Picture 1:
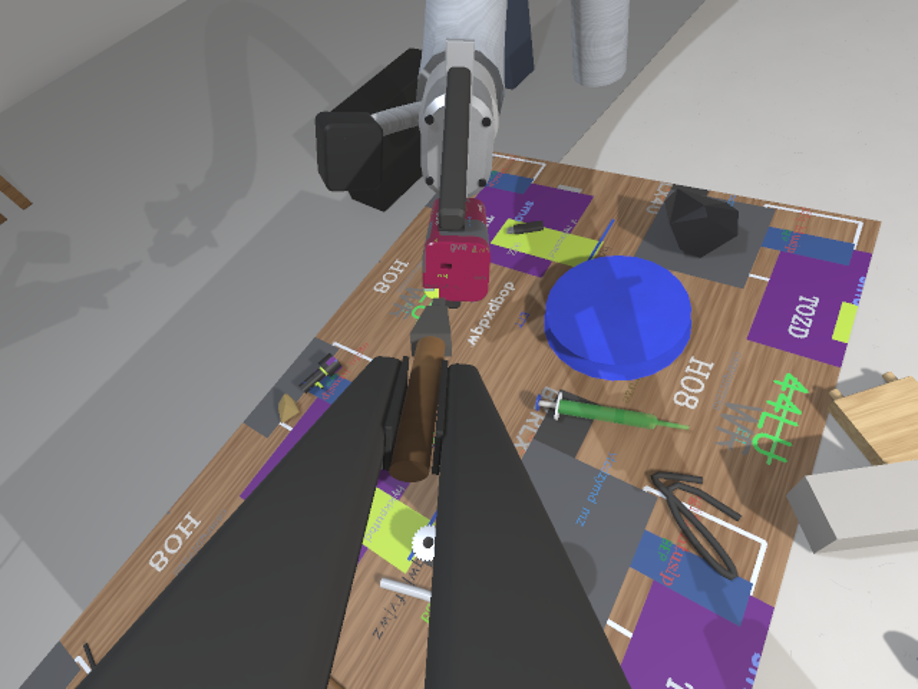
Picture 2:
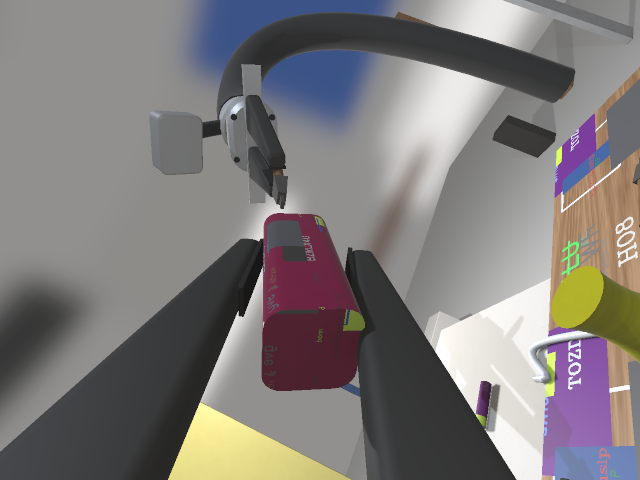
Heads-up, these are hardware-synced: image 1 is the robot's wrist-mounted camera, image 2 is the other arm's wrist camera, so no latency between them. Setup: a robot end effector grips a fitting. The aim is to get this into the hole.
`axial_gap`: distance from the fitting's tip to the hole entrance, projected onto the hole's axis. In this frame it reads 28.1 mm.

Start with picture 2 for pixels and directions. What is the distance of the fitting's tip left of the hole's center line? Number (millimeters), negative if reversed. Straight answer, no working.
+0.5

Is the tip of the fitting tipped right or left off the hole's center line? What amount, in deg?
0°

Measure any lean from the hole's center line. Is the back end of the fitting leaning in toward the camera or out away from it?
toward

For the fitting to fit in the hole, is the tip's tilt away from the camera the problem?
Yes

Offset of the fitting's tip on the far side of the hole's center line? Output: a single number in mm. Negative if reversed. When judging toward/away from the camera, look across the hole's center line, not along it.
-1.3

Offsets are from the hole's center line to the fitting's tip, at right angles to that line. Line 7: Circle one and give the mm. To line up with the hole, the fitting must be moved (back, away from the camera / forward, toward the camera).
Back, away from the camera, 1.3 mm
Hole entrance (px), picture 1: (446, 266)
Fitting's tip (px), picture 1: (439, 299)
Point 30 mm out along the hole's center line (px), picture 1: (442, 304)
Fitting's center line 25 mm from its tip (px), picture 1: (431, 341)
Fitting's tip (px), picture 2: (282, 205)
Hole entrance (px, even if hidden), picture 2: (287, 234)
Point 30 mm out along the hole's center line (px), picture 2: (283, 206)
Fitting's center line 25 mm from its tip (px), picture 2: (280, 186)
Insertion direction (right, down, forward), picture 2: [0.14, 0.43, -0.89]
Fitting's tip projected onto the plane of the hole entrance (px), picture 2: (286, 231)
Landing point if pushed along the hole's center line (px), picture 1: (442, 264)
